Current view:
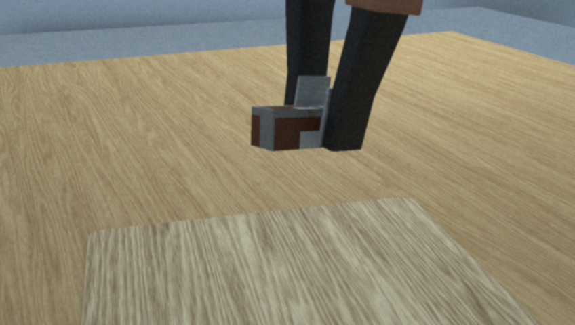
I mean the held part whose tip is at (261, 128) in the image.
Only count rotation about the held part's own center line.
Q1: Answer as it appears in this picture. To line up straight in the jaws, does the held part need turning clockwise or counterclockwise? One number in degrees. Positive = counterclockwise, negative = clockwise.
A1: -11
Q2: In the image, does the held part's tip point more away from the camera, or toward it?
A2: Toward
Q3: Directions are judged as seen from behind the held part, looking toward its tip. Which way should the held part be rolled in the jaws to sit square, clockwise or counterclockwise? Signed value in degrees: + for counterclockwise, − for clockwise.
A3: 11
